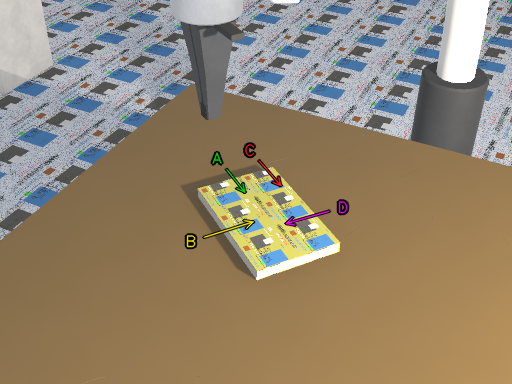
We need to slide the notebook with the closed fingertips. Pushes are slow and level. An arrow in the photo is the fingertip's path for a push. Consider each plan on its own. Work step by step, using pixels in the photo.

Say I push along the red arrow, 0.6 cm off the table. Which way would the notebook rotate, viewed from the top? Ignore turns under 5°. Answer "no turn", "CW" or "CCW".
Center of mass: (265, 218)
Path: (259, 160) to (280, 185)
Looking along the push, its line passes 4.1 cm left of the center of mass.
Pushing on the left turns it clockwise.
Answer: CW

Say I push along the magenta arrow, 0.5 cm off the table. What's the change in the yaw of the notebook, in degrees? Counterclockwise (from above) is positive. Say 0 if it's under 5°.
Center of mass: (265, 218)
Path: (329, 211) to (286, 223)
Looking along the push, its line passes 1.4 cm left of the center of mass.
Pushing on the left turns it clockwise.
Answer: -8
